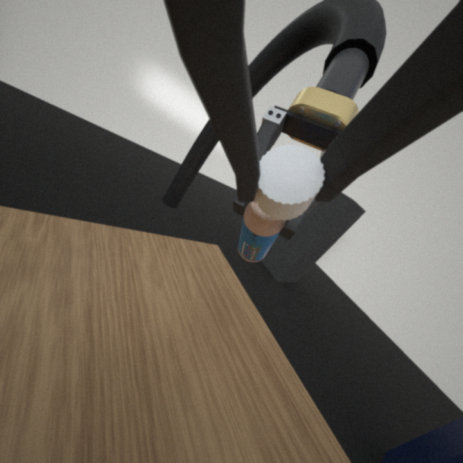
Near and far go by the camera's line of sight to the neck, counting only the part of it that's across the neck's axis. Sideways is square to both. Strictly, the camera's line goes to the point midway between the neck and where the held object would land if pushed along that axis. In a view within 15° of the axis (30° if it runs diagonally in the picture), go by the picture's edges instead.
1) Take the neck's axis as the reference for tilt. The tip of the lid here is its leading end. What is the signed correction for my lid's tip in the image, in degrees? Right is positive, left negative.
-4°

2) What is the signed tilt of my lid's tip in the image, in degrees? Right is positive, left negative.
4°

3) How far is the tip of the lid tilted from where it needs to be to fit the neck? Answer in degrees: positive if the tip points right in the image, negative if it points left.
+4°

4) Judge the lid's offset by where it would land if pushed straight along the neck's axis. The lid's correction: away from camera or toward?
Away from the camera.

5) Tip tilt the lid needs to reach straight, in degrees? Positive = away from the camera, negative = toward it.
-11°

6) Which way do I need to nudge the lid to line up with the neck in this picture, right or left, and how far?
Left, 5.9 mm

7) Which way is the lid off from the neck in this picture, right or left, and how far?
Right, 5.9 mm
